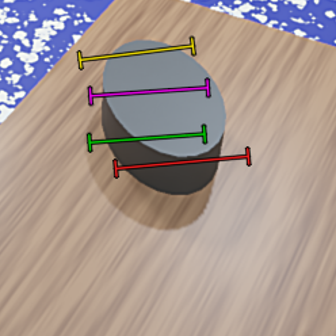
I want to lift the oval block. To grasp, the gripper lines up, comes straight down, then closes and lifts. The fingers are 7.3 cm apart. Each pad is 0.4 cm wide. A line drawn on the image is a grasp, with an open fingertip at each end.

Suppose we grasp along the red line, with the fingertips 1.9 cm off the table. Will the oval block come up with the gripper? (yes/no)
no
